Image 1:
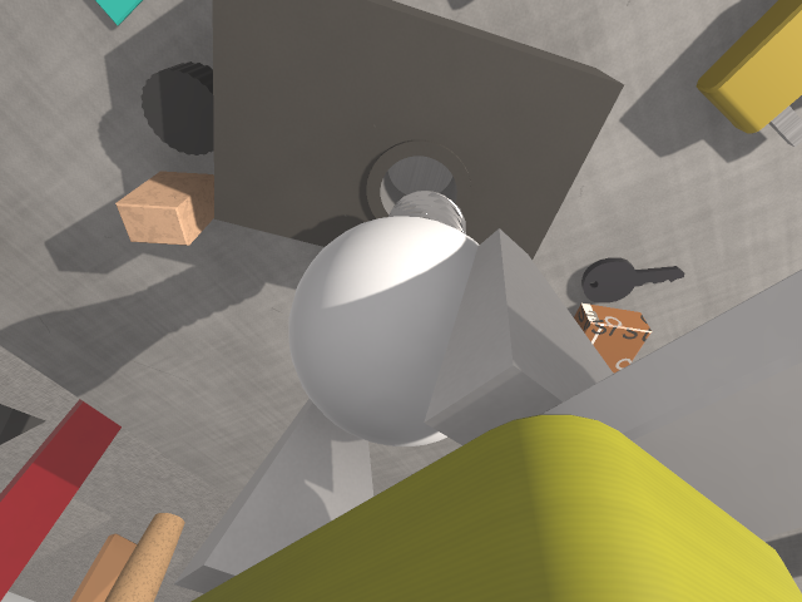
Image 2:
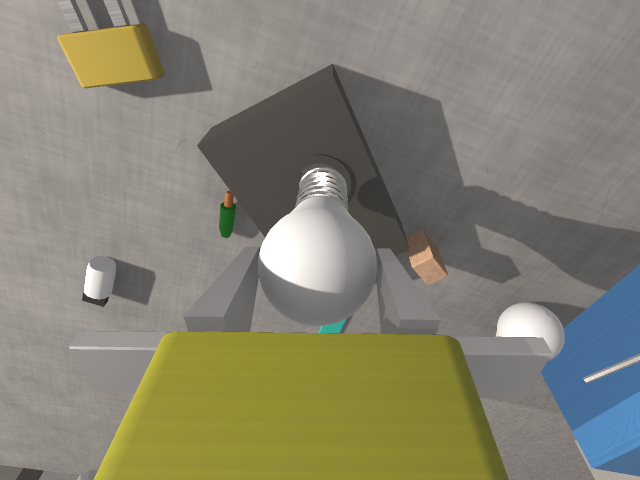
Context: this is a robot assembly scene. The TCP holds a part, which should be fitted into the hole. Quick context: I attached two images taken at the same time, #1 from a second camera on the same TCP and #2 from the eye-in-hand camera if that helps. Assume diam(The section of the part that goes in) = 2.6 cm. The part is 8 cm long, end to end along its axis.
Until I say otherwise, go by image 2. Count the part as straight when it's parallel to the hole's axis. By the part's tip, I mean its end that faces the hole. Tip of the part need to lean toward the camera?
No
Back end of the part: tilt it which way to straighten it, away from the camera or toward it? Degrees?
Toward the camera, 6°
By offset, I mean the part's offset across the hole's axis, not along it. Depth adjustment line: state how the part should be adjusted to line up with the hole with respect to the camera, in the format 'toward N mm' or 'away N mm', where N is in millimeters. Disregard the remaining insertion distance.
away 6 mm
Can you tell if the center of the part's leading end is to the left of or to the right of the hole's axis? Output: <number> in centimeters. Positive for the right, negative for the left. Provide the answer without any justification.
0.2
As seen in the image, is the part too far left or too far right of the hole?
Too far right
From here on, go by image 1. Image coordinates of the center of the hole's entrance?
[418, 194]
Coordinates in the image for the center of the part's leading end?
[426, 227]
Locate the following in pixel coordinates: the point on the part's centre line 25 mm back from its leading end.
[418, 262]
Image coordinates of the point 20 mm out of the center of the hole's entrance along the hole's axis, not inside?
[416, 221]
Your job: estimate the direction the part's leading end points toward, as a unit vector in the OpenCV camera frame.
[0.11, -0.52, 0.84]
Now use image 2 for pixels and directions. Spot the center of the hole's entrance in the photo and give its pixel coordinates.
[319, 184]
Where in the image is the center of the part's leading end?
[323, 186]
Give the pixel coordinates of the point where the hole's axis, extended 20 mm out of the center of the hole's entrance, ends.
[318, 203]
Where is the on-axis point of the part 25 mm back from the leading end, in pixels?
[321, 217]
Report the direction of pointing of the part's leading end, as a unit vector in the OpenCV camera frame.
[0.03, -0.68, 0.74]
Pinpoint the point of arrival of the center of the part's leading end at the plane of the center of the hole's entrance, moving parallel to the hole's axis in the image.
[323, 175]
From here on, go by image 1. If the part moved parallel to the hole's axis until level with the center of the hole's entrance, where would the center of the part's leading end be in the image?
[426, 209]
